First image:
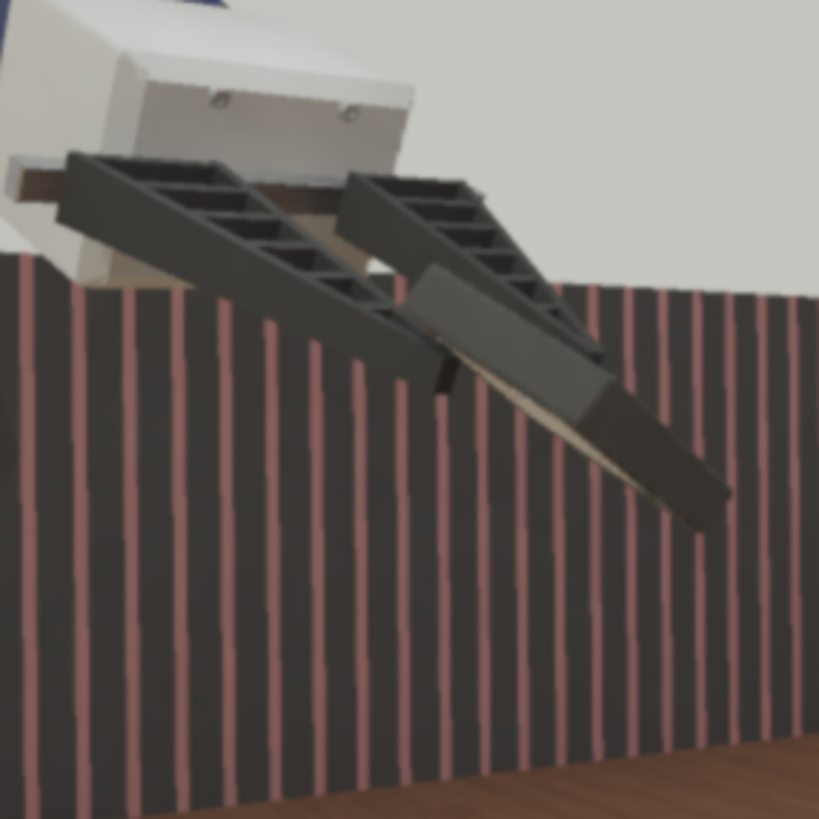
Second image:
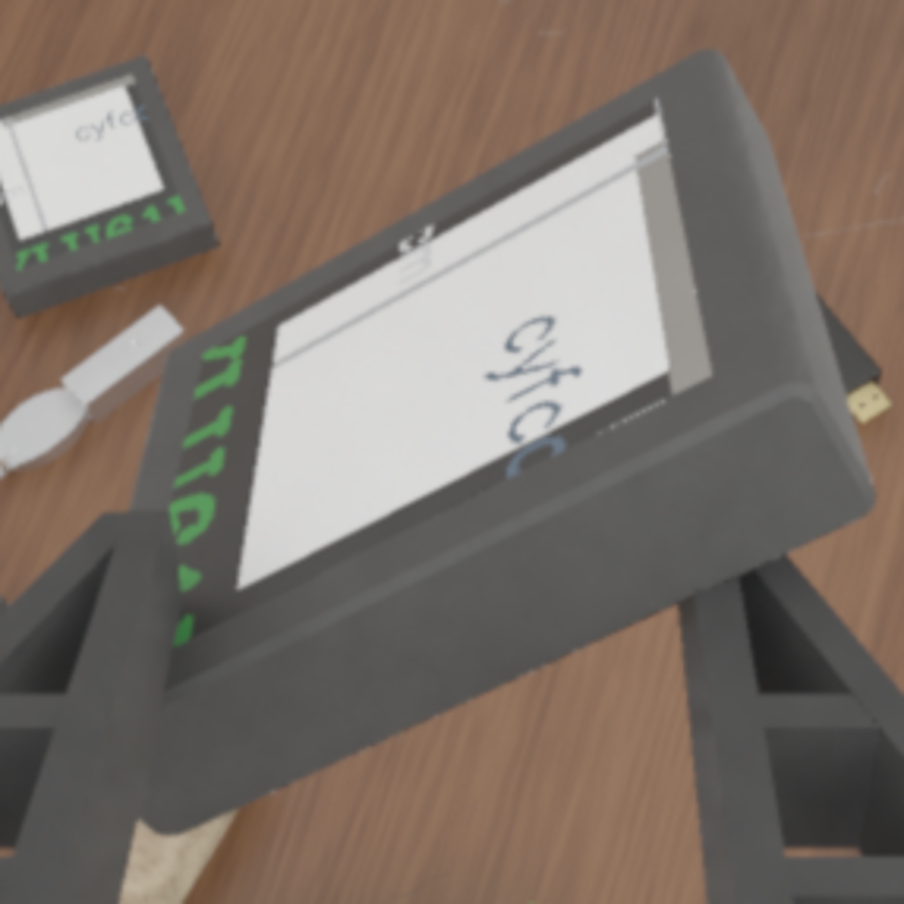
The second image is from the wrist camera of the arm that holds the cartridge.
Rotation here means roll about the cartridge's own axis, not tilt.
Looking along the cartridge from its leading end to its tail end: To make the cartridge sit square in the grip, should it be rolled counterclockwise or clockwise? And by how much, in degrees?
Counterclockwise, 31°
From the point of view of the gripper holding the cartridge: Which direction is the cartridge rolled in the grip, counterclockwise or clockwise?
Counterclockwise
